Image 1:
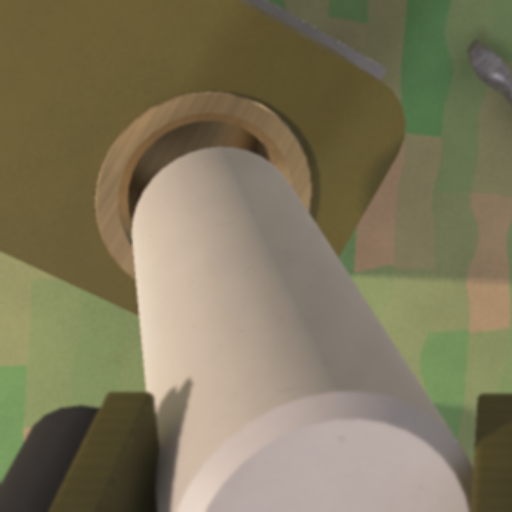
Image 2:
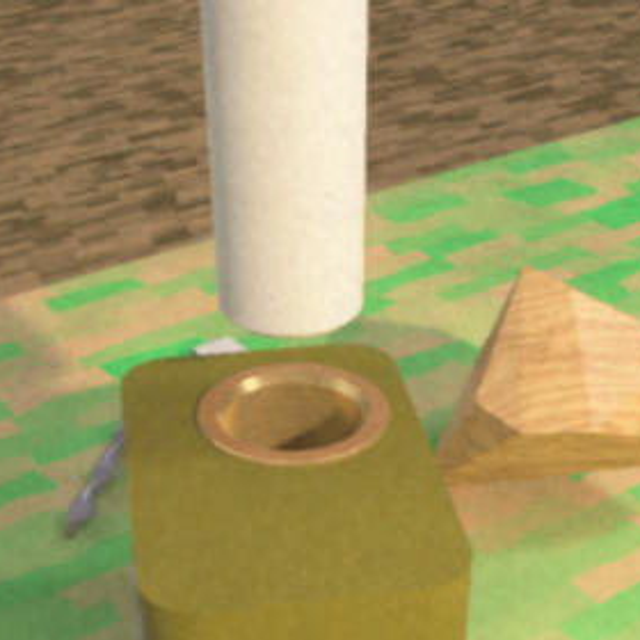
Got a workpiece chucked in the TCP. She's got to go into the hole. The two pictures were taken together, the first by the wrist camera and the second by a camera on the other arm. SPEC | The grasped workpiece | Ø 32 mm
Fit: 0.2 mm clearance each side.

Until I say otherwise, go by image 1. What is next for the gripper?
It's lined up and straight, so guide it straight in.
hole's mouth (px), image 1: [206, 196]
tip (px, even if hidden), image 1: [217, 225]
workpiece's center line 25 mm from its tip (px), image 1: [229, 260]
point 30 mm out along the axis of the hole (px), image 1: [219, 232]
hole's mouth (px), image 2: [293, 409]
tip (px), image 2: [290, 309]
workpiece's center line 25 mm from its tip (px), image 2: [288, 200]
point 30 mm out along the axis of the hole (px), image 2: [290, 291]
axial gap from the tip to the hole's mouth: 25.6 mm
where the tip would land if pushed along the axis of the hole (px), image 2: [292, 409]
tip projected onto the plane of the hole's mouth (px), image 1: [206, 196]
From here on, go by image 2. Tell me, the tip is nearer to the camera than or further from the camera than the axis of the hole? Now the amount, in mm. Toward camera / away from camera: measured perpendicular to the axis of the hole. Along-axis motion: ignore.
0.0 mm
